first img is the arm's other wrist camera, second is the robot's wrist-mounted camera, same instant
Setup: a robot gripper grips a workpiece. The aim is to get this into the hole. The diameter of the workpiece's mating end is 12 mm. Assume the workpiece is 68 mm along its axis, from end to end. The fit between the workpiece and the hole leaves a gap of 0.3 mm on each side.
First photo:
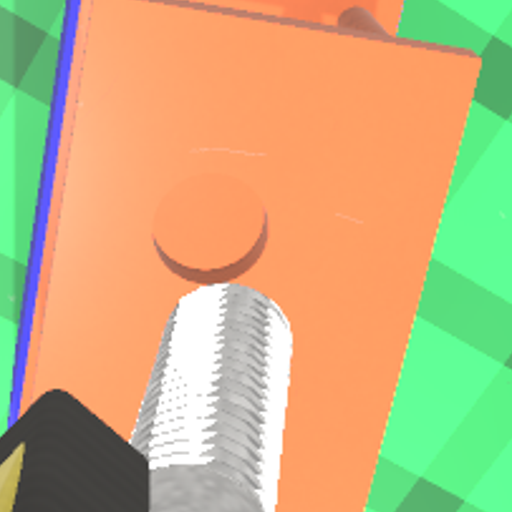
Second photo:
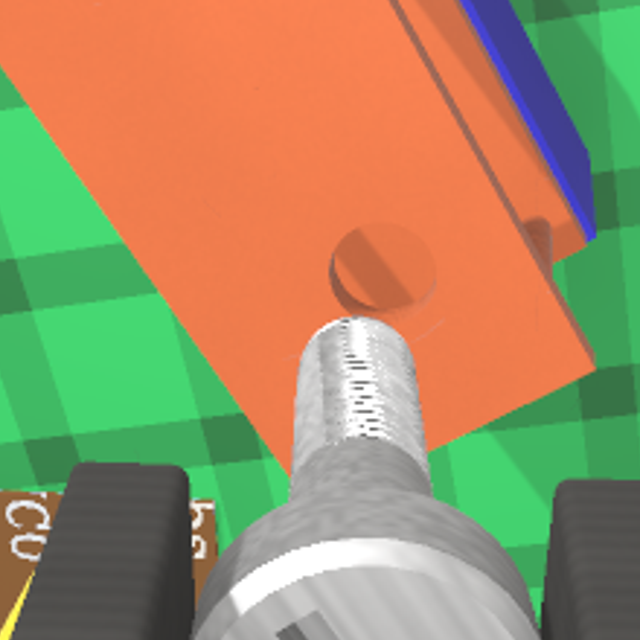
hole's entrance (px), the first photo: (210, 229)
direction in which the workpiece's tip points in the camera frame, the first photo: [0.11, -0.45, 0.89]
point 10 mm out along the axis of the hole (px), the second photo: (375, 308)
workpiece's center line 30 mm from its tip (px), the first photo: (195, 502)
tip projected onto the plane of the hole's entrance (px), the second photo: (381, 264)
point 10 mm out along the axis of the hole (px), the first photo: (218, 260)

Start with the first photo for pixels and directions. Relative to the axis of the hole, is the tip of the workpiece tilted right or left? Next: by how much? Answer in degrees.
right, 9.5°

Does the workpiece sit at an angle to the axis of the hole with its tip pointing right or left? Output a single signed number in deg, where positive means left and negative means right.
-9.5

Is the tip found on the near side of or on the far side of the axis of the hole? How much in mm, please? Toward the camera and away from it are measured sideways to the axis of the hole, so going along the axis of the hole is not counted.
far side, 0.8 mm

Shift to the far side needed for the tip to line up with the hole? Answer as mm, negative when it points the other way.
-0.8
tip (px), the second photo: (357, 371)
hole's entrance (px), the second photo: (382, 274)
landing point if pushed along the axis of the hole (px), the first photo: (204, 238)
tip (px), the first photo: (227, 340)
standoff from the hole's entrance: 29.0 mm
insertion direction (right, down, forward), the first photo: [-0.06, -0.43, 0.90]
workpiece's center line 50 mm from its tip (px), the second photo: (363, 587)
